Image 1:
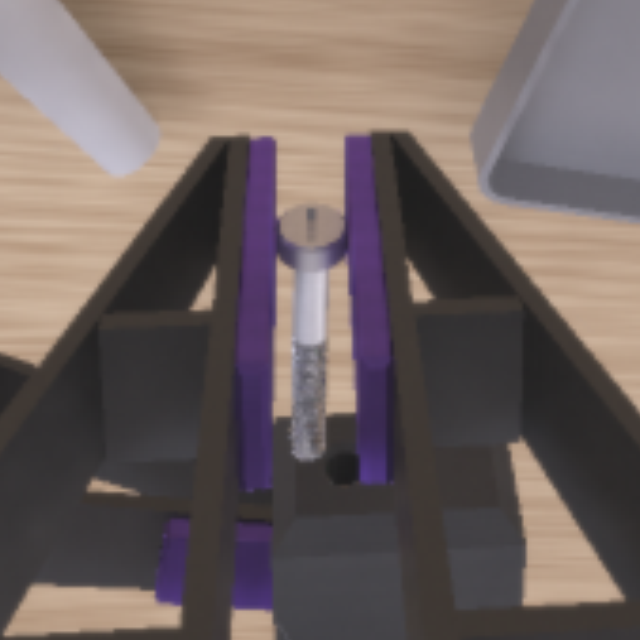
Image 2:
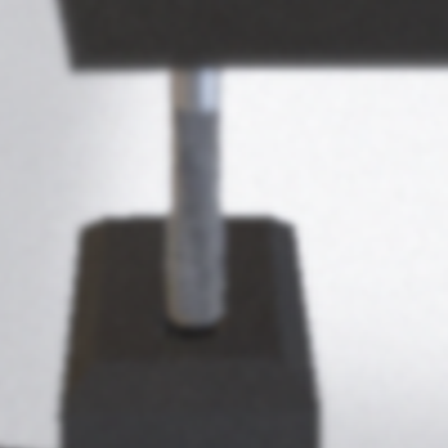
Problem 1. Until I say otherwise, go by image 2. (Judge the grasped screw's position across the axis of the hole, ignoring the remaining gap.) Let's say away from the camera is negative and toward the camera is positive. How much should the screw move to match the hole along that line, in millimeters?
-3.2 mm

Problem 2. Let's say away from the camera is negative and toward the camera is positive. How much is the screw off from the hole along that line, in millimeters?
+3.2 mm
